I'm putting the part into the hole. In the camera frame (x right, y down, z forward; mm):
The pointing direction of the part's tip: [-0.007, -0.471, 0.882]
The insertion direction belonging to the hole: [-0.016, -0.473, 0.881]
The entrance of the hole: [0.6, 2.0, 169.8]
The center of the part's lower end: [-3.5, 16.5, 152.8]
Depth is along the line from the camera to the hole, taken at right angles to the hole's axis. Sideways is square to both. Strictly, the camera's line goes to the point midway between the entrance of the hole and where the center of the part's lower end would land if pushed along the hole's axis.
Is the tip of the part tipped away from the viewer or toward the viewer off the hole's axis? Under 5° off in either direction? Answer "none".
none

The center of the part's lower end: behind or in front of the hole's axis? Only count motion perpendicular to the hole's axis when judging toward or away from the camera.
Behind

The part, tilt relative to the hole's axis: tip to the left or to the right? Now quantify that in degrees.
Right, 0.5°

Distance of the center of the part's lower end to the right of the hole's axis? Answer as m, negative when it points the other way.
-0.0045
